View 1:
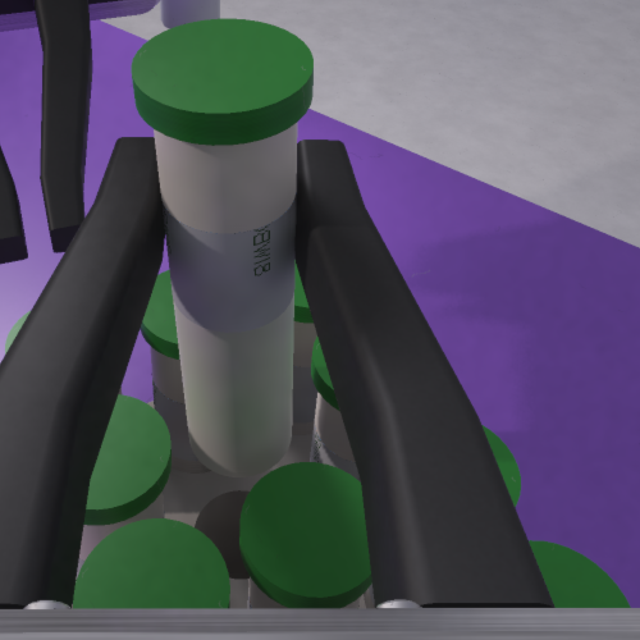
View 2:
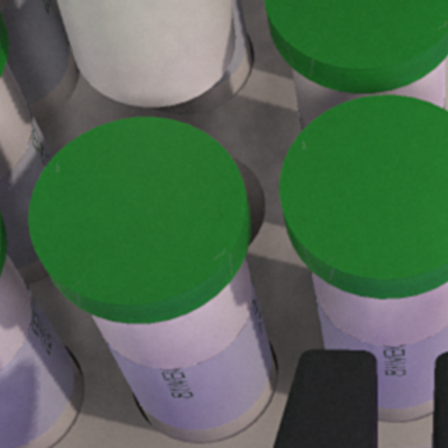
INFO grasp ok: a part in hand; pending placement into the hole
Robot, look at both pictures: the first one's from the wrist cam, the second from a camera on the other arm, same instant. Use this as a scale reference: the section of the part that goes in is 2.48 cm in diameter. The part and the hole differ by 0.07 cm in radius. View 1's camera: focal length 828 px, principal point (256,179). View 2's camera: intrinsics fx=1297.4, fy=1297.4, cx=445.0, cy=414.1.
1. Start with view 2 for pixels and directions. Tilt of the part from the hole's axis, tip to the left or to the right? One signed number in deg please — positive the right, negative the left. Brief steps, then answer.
Tip at (155,45)
10 mm back along its center line: (146,0)
If it were straight, that would be at (142,1)
The difference has a component of 4.1 px to the right
At about 6.83 px/mm, that's 4.1 / 6.83 = 0.6 mm
Its rear end leans asin(0.6 / 10) = 3° that way, so its tip points to the left
=> -3
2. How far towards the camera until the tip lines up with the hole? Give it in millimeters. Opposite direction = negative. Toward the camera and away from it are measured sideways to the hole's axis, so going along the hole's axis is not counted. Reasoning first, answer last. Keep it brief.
View 2: tip at (155,45), hole at (196,208)
View 1: tip at (240,433), hole at (241,532)
Let g be the gap along the axis, d the offset away from view 2's camera, and s the offset to the right in view 2
s ≈ 1.8 mm
In view 2 it looks 25.6 mm out along the axis: 0.54 g + 0.84 d - 0.01 s = 25.6
In view 1 it looks 22.1 mm out along the axis: 0.5 g - 0.69 d - 0.52 s = 22.1
Solving: g = 46.7 mm, d = 0.5 mm
=> 0.5
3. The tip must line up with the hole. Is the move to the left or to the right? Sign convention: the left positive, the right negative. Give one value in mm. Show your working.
Tip at (155,45), hole at (196,208)
Gap along the axis ≈ 46.7 mm
Pushed straight in, it lands at (204,203)
Its miss has a component of 9.6 px to the right
Scale that way ≈ 5.37 px/mm
Offset = 9.6 / 5.37 = 1.8 mm
=> 1.8
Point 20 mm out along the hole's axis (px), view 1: (242,491)
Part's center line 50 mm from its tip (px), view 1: (233,288)
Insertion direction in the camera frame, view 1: [-0.03, 0.80, 0.60]
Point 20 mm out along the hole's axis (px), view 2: (176,149)
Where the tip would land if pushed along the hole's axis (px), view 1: (237,538)
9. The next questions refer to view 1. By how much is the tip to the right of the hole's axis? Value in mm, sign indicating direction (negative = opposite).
-1.0
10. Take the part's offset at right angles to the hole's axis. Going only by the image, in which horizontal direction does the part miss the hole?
Leftward
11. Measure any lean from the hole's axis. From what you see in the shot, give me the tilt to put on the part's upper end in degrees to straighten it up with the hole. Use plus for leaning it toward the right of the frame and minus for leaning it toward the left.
3°
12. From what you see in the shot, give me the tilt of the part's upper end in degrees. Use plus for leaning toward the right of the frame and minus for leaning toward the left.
-3°
